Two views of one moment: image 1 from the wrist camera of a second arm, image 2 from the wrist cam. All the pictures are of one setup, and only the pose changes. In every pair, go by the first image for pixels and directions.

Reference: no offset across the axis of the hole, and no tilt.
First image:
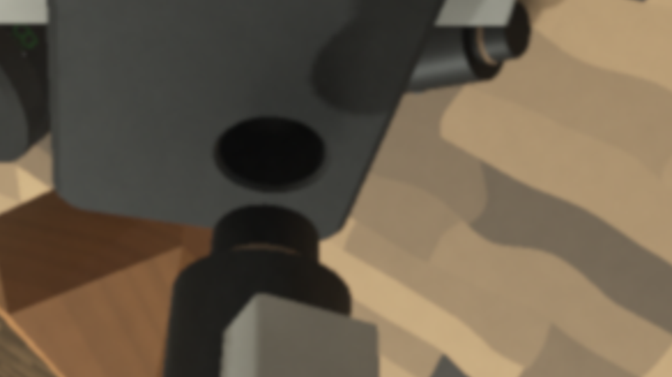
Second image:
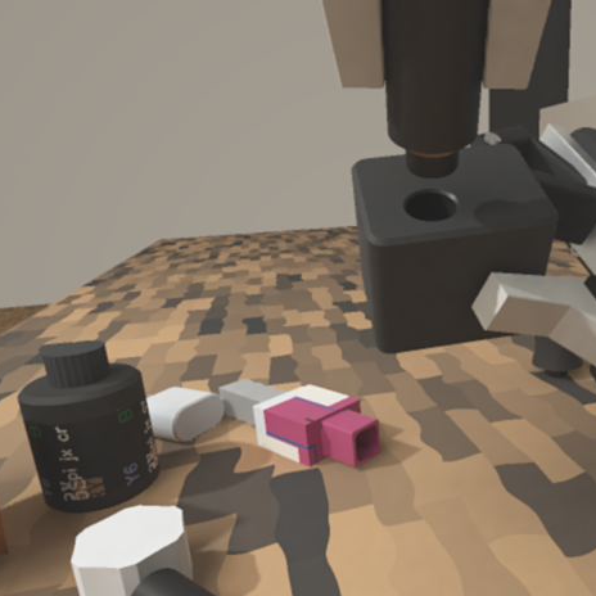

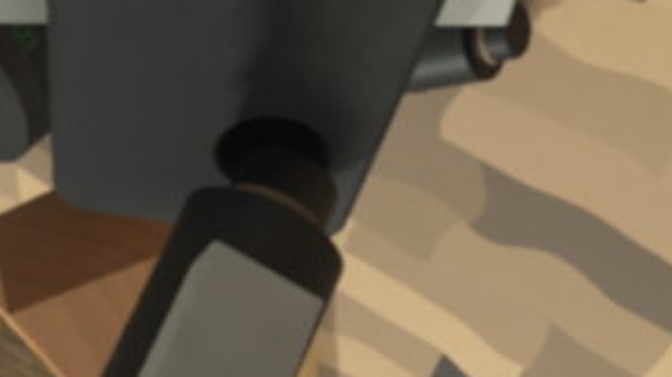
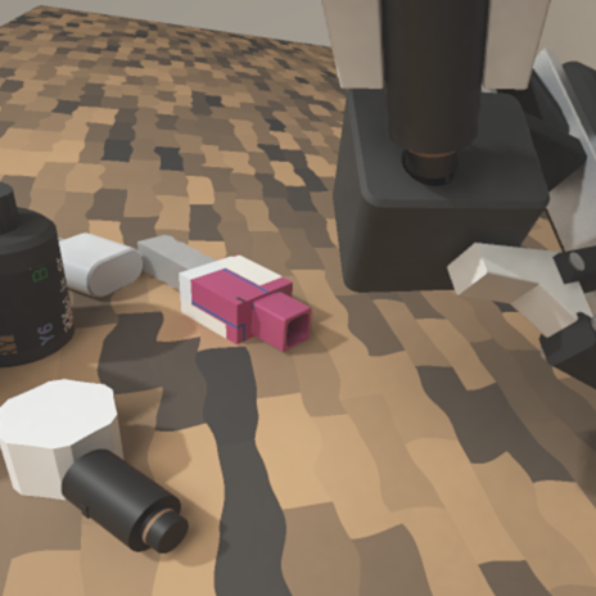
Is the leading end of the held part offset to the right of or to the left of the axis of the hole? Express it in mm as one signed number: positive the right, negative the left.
2
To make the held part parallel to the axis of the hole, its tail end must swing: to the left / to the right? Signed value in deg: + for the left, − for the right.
-19

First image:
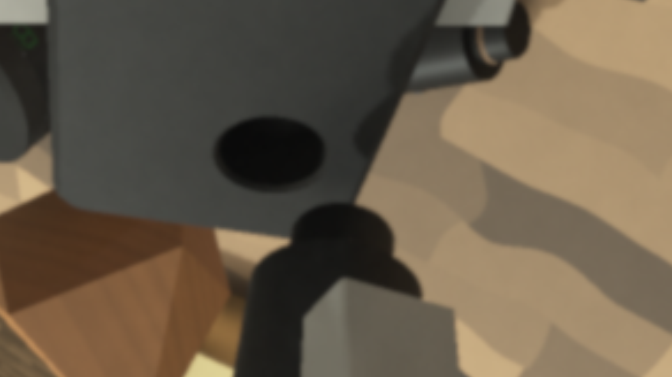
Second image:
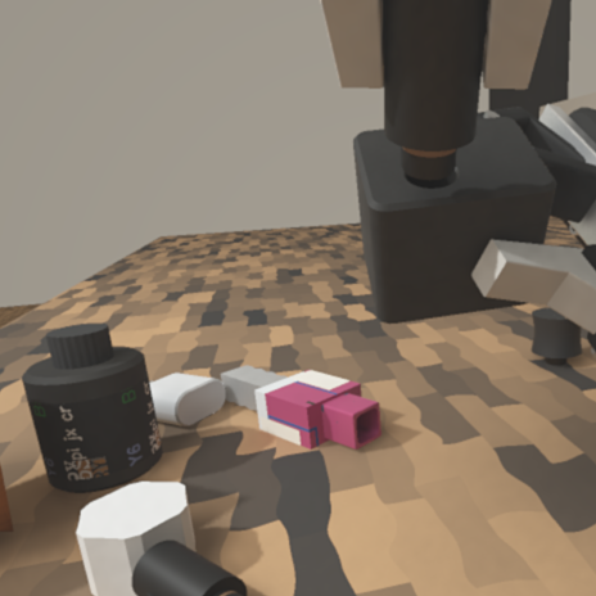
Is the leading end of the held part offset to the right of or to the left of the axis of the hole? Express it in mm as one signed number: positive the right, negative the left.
7
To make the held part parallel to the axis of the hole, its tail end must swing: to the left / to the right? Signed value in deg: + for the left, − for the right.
-5

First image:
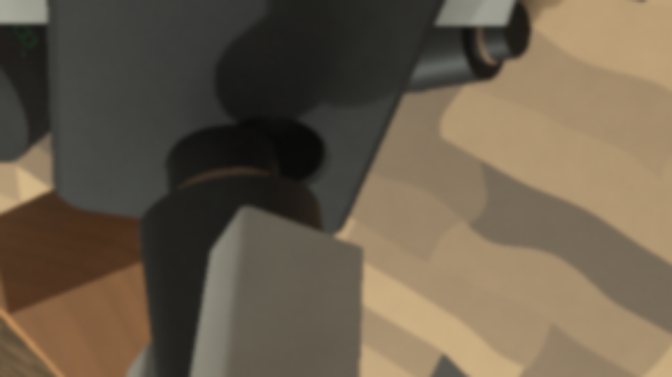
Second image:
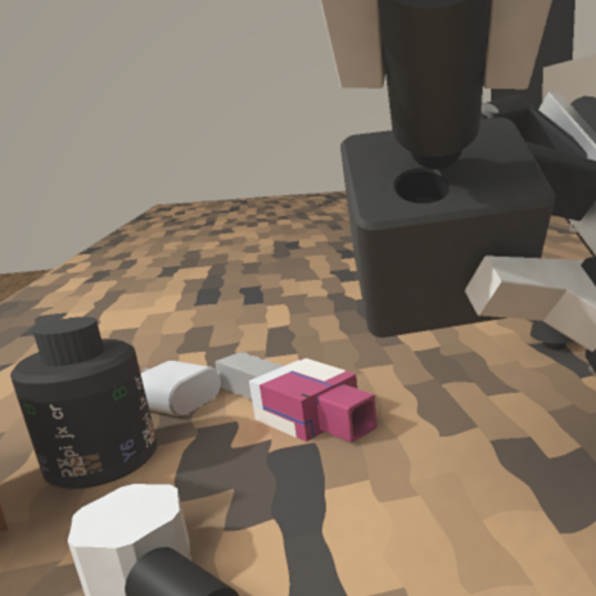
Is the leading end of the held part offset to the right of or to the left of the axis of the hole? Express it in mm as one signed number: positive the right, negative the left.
-5
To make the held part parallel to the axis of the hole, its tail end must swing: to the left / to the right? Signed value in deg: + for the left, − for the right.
12

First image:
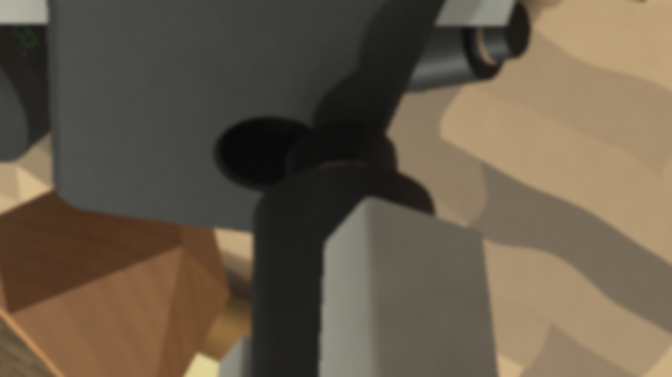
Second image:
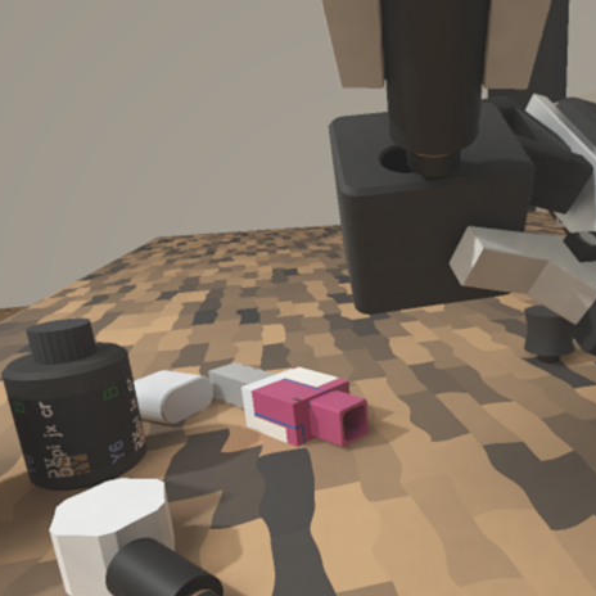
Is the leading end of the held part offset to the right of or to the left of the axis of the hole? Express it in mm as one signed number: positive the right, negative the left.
6
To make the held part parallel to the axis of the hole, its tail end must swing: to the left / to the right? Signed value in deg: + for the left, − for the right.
3
